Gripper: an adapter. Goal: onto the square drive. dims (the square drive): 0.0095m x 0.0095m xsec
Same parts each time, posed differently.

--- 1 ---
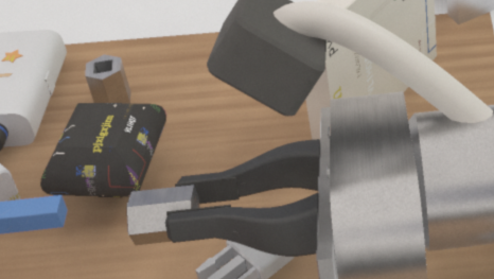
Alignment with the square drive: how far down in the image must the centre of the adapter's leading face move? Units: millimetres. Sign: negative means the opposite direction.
-6

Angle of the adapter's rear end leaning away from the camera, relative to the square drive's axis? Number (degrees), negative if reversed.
0

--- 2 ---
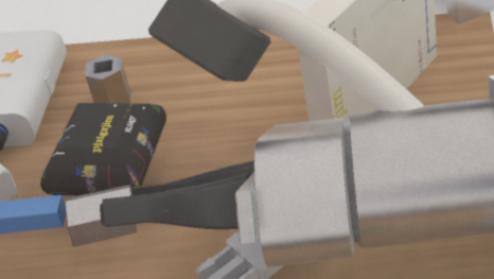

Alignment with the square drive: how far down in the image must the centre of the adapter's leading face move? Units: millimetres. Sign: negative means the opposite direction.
-5

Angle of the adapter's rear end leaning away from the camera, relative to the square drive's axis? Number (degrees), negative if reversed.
11

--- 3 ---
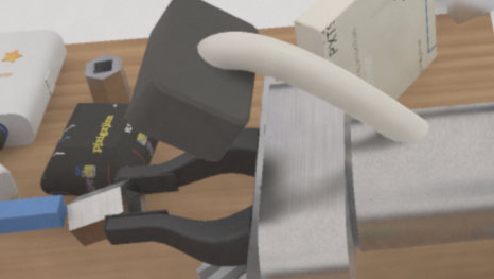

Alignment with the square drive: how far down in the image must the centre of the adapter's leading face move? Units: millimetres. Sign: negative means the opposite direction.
-5

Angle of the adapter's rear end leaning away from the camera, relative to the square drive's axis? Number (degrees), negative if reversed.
-16

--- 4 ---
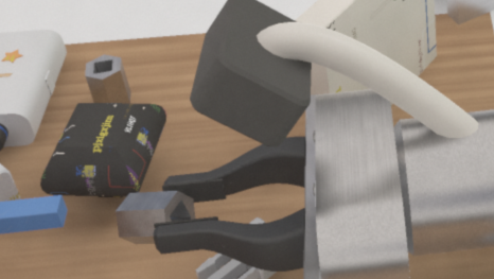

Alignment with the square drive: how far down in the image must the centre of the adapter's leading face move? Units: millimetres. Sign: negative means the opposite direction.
-6

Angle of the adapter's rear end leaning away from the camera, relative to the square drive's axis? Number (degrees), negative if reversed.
-28

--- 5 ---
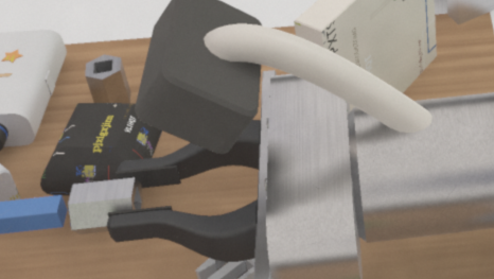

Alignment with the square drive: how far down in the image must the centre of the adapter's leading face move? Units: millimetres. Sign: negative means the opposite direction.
0

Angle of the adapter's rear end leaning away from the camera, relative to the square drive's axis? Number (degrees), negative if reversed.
0

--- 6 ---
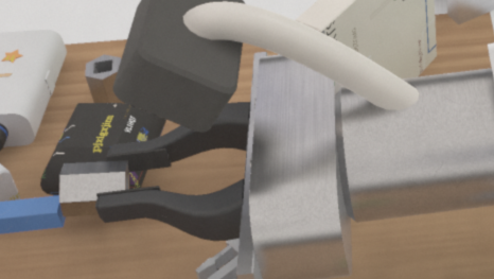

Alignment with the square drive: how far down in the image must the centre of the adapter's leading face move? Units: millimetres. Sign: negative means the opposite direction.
8

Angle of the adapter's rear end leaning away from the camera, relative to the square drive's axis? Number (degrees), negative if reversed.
9

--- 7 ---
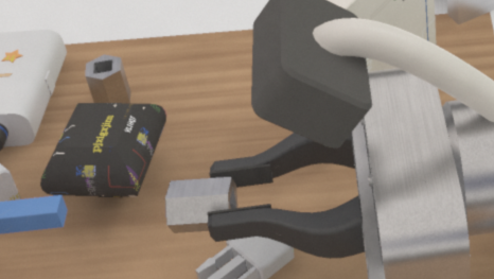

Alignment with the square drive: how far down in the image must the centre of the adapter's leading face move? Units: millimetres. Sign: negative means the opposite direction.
-3

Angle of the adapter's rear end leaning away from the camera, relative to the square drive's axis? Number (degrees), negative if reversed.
-3

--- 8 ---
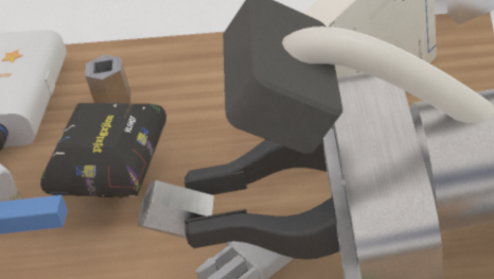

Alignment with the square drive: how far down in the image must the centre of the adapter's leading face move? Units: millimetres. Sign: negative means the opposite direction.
-1

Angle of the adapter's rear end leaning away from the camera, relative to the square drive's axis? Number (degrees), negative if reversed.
25
